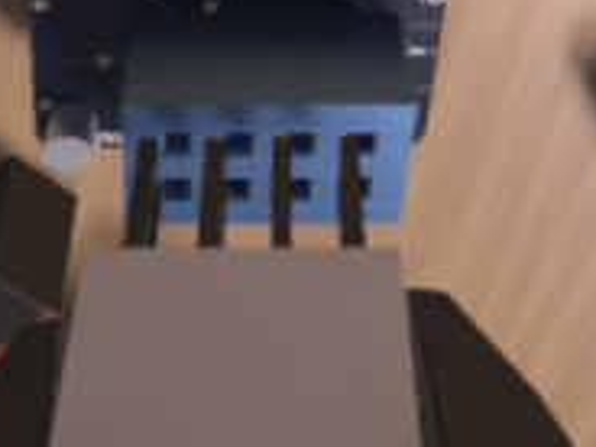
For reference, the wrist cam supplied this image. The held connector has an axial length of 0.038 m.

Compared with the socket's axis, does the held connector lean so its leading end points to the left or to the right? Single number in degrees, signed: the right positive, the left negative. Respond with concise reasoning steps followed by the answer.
Leading end at [249, 165]
30 mm back along its center line: [239, 441]
If it were straight, that would be at [254, 426]
The difference has a component of 15.4 px to the left
At about 10.42 px/mm, that's 15.4 / 10.42 = 1.5 mm
Its rear end leans asin(1.5 / 30) = 3° that way, so its leading end points to the right
Answer: 3
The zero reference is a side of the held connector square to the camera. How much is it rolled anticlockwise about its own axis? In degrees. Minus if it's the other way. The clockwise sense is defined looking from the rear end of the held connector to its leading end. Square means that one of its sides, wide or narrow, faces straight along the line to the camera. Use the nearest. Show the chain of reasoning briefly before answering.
Across its leading end, its midline runs from [141, 165] to [356, 164]
Square to the camera, that would run from [141, 162] to [356, 167]
So it's rolled about 3° anticlockwise
Answer: 3
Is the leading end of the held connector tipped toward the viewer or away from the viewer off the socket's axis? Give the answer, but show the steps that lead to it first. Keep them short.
Leading end at [249, 165]
30 mm back along its center line: [239, 441]
If it were straight, that would be at [254, 426]
The difference has a component of 15.0 px away from the viewer
At about 6.47 px/mm, that's 15.0 / 6.47 = 2.3 mm
Its rear end leans asin(2.3 / 30) = 4° that way, so its leading end points toward the viewer
Answer: Toward
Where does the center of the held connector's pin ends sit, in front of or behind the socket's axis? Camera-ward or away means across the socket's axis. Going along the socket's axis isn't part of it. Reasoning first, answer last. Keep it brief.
Leading end at [249, 165], socket at [267, 167]
Gap along the axis ≈ 5.8 mm
Pushed straight in, it lands at [248, 127]
Its miss has a component of 40.6 px toward the viewer
Scale that way ≈ 5.68 px/mm
Offset = 40.6 / 5.68 = 7.1 mm
Answer: In front
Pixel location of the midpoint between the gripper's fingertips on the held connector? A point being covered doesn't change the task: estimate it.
[237, 315]
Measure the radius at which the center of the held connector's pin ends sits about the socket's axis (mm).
7.5 mm
